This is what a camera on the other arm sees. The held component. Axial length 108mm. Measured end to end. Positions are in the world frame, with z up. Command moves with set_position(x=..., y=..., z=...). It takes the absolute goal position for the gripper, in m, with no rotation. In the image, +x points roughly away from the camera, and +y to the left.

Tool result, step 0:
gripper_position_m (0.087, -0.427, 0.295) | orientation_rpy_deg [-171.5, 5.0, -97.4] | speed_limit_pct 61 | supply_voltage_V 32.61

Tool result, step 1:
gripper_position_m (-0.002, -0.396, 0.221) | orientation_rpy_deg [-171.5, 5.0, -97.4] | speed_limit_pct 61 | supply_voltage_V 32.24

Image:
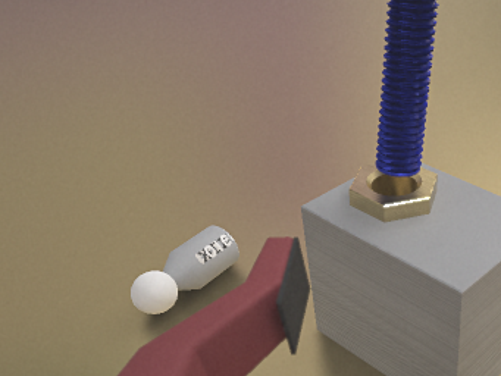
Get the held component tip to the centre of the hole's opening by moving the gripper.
set_position(x=-0.001, y=-0.394, z=0.214)

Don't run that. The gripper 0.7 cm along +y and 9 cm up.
set_position(x=-0.002, y=-0.389, z=0.311)
